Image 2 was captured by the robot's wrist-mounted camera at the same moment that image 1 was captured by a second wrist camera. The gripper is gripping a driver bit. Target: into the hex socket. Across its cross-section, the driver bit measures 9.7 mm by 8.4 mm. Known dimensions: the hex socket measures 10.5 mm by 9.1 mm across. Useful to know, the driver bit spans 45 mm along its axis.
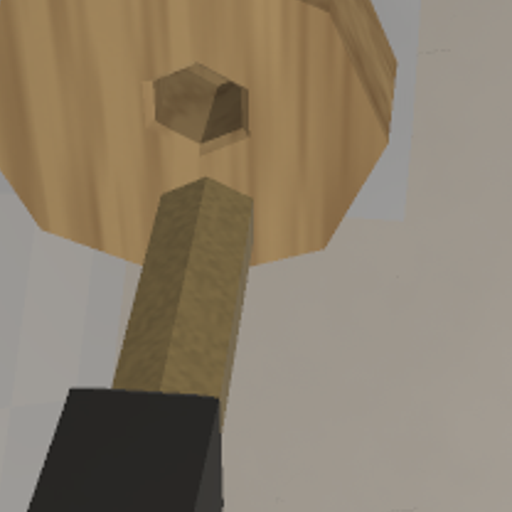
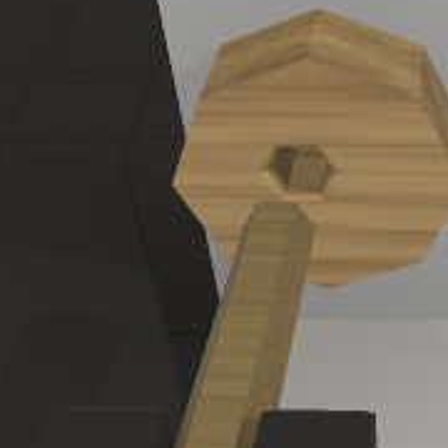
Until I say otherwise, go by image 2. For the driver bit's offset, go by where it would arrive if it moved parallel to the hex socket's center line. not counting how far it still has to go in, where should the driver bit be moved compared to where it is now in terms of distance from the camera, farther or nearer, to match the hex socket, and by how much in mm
farther, 4 mm
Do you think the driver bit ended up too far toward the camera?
Yes
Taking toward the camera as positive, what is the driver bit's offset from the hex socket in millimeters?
4 mm
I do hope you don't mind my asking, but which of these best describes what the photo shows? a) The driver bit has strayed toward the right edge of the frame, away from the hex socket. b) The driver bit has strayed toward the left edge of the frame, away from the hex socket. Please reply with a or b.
b
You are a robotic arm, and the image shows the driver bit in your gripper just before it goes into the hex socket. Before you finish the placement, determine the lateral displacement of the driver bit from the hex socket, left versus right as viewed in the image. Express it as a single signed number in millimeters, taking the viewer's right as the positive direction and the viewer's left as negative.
-1 mm
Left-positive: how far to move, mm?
-1 mm
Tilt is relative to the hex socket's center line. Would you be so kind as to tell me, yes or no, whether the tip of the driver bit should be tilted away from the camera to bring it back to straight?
No
